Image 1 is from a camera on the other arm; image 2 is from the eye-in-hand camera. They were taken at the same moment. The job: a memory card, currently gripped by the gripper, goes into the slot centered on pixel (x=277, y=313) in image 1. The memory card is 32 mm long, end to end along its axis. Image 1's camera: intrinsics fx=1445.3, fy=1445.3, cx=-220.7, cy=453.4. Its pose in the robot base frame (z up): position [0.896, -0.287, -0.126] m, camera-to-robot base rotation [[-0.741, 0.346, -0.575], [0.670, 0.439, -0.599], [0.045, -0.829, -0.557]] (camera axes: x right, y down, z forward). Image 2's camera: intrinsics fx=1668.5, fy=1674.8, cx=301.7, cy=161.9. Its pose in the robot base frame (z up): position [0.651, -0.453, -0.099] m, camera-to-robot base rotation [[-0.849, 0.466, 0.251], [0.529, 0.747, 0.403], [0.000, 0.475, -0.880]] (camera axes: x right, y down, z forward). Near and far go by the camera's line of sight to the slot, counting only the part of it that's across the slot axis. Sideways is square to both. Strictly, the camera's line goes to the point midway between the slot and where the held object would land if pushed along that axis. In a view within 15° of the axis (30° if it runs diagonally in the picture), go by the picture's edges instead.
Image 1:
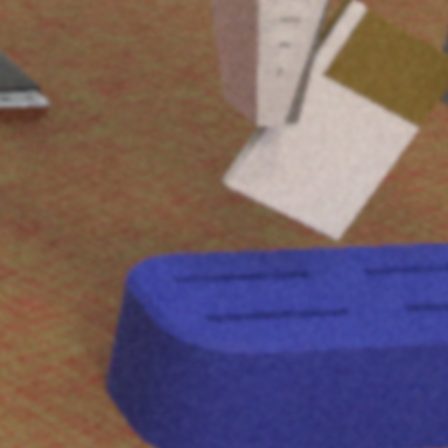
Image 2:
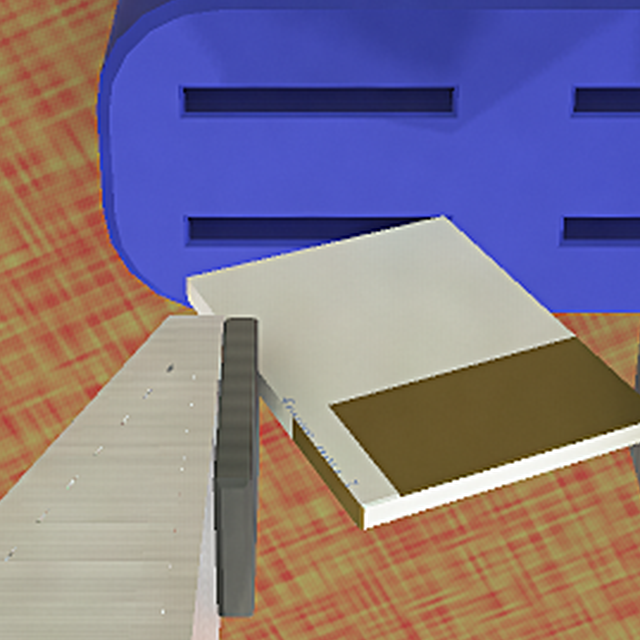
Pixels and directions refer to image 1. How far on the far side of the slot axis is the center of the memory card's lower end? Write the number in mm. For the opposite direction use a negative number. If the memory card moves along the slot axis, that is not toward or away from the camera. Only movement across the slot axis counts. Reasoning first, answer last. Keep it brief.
Image 1: leading end at [280, 211], slot at [277, 313]
Image 2: leading end at [318, 255], slot at [318, 231]
Let g be the gap along the axis, d the offset away from image 1's camera, and s the offset to the right in image 1
s ≈ -3.6 mm
In image 1 it looks 15.9 mm out along the axis: 0.9 g + 0.43 d = 15.9
In image 2 it looks 2.0 mm out along the axis: 0.51 g - 0.72 d + 0.47 s = 2.0
Solving: g = 15.0 mm, d = 5.5 mm
=> +5.5

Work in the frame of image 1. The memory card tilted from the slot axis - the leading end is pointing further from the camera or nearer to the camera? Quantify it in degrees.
14° nearer

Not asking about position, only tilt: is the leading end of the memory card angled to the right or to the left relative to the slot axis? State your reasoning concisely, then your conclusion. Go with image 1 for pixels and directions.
Leading end at [280, 211]
30 mm back along its center line: [398, 42]
If it were straight, that would be at [328, 26]
The difference has a component of 73.6 px to the right
At about 7.0 px/mm, that's 73.6 / 7.0 = 10.5 mm
Its back end leans asin(10.5 / 30) = 20° that way, so its leading end points to the left
=> left
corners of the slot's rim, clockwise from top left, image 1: [204, 313], [342, 306], [350, 313], [210, 320]
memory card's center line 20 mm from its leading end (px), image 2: [432, 379]
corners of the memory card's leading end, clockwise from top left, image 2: [185, 276], [443, 214], [442, 235], [186, 298]
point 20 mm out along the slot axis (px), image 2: [320, 353]
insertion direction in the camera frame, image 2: [0.00, -0.47, 0.88]
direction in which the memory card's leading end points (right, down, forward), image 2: [-0.42, -0.42, 0.80]
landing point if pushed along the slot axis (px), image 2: [317, 170]
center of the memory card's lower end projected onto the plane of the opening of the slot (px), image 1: [258, 294]
